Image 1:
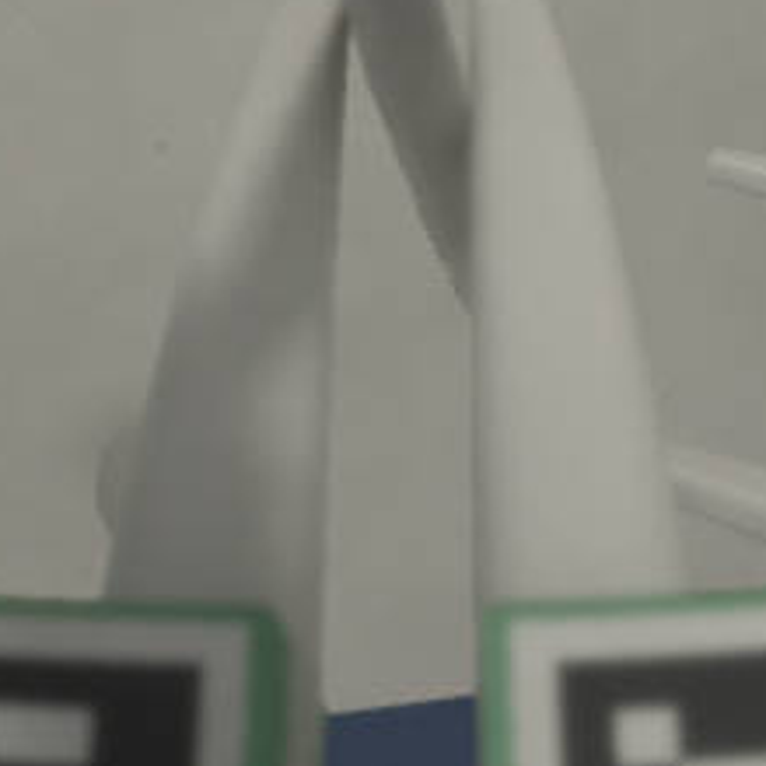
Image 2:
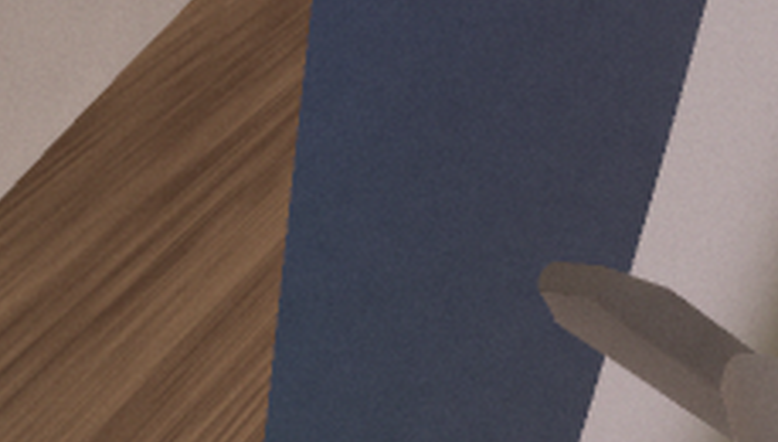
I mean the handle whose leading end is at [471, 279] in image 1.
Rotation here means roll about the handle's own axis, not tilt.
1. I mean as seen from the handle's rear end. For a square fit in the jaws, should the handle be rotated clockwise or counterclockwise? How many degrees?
Clockwise, 25 degrees
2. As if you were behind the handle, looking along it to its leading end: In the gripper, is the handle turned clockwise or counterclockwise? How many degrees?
Counterclockwise, 25 degrees
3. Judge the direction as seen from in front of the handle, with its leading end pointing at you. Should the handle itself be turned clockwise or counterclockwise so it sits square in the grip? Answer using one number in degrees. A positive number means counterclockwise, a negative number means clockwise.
25
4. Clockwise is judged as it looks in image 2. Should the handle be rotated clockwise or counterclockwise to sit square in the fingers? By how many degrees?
Counterclockwise, 25 degrees
